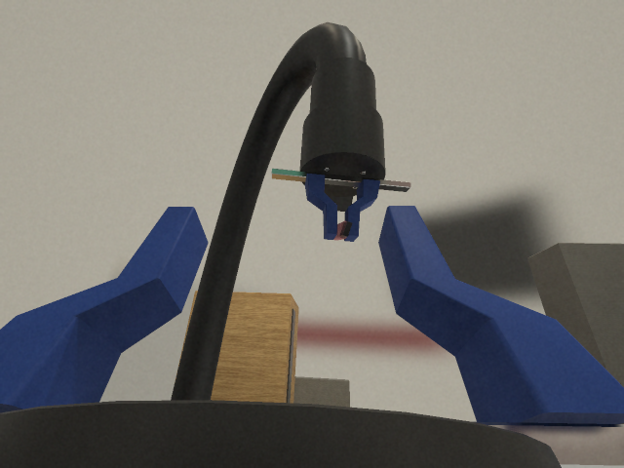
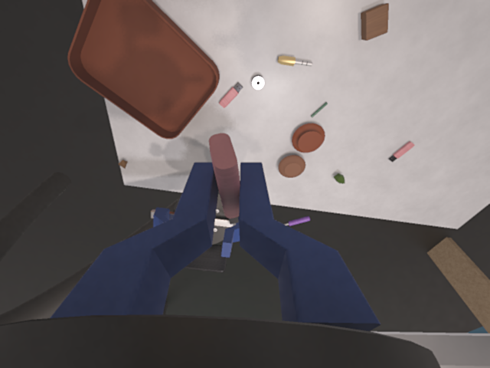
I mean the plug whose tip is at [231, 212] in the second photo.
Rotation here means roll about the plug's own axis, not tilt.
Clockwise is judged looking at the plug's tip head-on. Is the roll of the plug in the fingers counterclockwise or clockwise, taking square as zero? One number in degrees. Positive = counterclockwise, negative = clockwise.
-15.6

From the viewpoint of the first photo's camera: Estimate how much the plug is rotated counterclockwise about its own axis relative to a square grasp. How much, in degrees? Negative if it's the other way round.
-15.6

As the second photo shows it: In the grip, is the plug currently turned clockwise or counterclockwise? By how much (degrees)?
Counterclockwise, 15.6°
